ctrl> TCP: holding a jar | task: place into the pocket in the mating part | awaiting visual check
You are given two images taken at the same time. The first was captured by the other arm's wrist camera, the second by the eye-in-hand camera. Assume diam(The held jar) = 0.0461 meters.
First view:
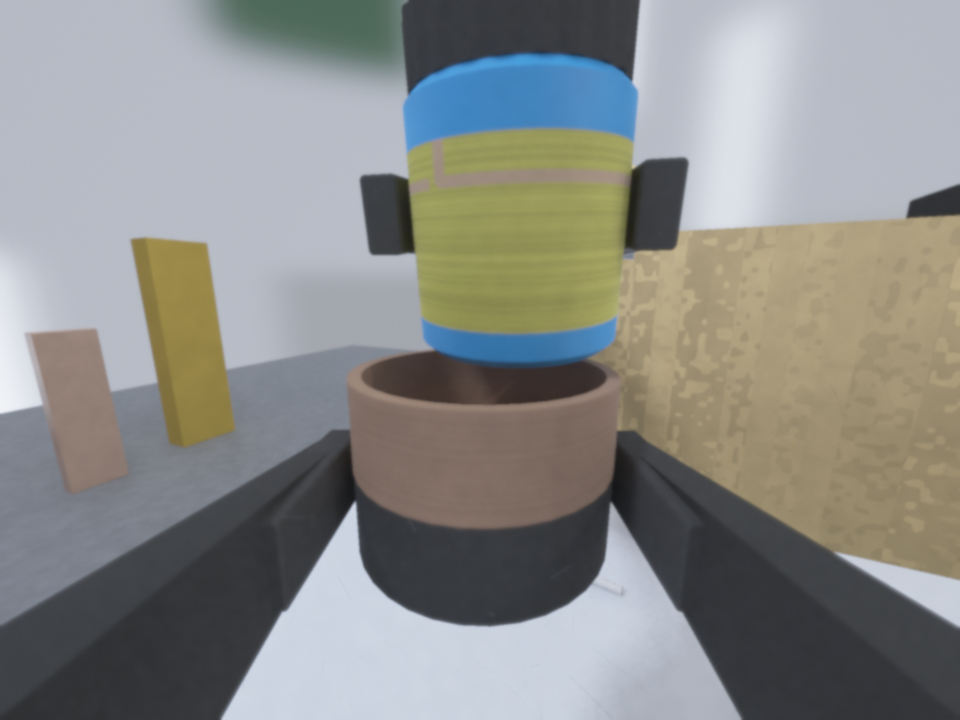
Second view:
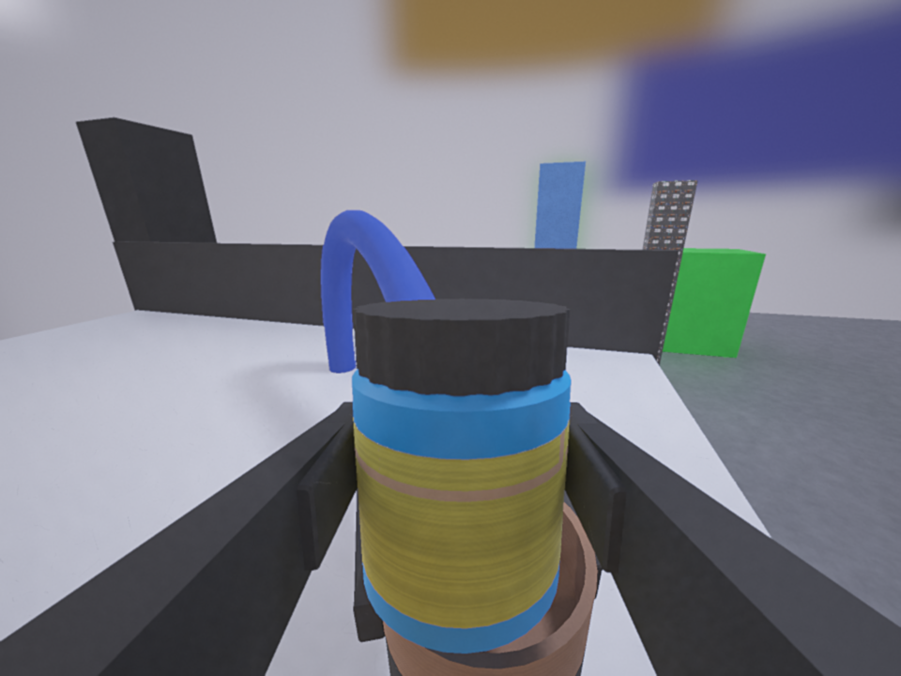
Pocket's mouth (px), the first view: (484,368)
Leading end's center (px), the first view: (517,338)
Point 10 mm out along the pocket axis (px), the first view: (484,324)
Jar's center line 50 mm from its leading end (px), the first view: (517,100)
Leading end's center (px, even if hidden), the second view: (460,559)
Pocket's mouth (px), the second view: (484,539)
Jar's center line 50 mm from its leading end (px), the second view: (460,362)
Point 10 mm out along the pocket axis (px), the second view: (484,512)
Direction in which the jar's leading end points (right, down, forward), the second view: [0.00, 0.98, 0.20]
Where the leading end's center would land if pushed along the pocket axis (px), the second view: (460,575)
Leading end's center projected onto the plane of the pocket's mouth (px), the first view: (516,360)
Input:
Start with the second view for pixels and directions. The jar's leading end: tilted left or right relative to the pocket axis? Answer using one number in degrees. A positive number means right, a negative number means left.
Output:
0
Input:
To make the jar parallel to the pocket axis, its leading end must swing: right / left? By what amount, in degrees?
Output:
0 deg
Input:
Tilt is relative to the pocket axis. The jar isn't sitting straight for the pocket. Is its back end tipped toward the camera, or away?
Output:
Away
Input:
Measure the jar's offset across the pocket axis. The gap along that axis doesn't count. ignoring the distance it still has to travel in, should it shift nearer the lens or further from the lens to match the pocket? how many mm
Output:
further from the lens, 11 mm
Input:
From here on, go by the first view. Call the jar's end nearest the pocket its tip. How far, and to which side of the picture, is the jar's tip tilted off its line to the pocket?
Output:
2° to the right
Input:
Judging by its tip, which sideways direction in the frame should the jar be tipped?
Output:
Left
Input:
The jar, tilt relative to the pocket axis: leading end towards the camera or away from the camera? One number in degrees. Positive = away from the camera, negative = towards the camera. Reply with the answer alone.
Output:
+8
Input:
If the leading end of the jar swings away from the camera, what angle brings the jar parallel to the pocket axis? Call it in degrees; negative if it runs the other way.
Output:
-8
